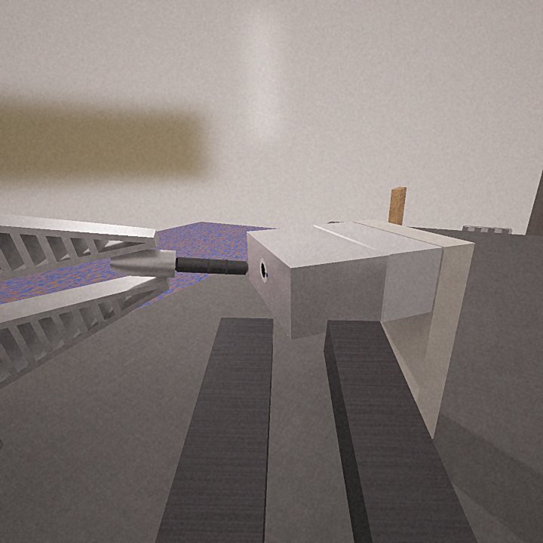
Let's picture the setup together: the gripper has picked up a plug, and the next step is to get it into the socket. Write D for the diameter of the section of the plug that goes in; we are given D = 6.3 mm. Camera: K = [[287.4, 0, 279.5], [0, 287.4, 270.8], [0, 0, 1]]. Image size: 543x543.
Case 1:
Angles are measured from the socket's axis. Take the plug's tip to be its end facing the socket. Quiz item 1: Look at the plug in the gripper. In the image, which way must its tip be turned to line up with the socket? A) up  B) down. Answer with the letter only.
A

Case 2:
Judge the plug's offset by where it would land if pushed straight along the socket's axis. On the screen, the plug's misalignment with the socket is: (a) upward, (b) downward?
(a) upward

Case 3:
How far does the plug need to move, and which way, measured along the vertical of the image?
2.0 mm toward the bottom

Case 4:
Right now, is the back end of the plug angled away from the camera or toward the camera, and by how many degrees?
Toward the camera, 3.5 degrees

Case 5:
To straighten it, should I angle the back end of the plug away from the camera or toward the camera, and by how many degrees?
Away from the camera, 3.5 degrees

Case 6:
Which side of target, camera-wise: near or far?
Near.

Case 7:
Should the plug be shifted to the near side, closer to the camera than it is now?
No

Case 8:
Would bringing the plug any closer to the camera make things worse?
Yes
